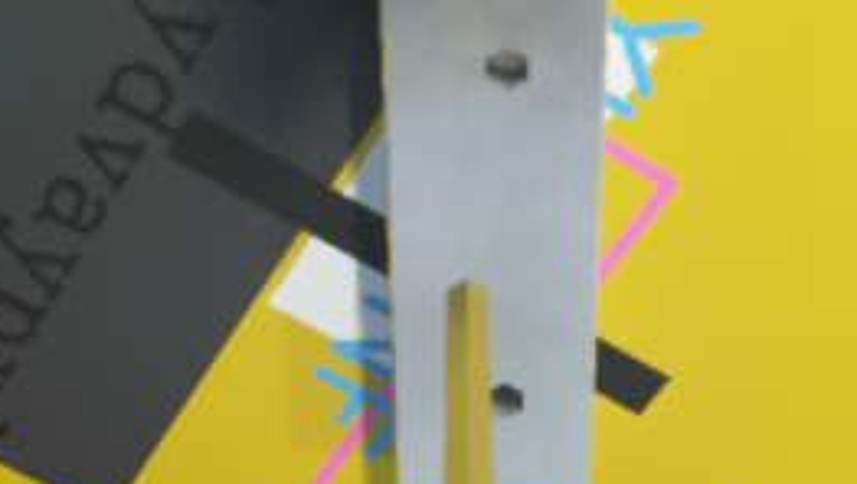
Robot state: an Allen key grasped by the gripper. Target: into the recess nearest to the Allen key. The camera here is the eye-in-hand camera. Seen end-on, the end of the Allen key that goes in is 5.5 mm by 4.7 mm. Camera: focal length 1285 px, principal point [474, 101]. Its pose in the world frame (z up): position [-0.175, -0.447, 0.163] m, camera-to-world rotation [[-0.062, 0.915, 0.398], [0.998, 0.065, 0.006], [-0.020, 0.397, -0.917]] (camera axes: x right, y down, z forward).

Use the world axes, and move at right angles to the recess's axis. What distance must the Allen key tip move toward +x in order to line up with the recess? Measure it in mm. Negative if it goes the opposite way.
-17
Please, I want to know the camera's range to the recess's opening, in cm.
16.6 cm
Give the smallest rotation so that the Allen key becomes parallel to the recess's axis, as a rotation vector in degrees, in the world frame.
[2, -6, 0]
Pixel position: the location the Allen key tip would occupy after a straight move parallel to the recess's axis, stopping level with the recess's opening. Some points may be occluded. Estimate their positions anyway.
[472, 185]
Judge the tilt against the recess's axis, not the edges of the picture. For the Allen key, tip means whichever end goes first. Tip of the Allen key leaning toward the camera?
Yes
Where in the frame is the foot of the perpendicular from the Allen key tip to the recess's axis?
[508, 165]
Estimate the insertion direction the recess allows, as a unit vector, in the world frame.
[0.00, 0.00, -1.00]
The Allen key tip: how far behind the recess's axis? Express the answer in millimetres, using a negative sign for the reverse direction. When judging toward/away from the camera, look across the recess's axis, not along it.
17
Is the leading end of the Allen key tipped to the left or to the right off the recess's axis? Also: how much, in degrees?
left, 2°
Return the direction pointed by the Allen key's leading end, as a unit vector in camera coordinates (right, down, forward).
[-0.01, -0.50, 0.87]
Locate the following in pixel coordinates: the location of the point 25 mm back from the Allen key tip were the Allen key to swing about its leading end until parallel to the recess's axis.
[460, 435]
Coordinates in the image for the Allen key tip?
[467, 296]
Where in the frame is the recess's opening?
[507, 69]
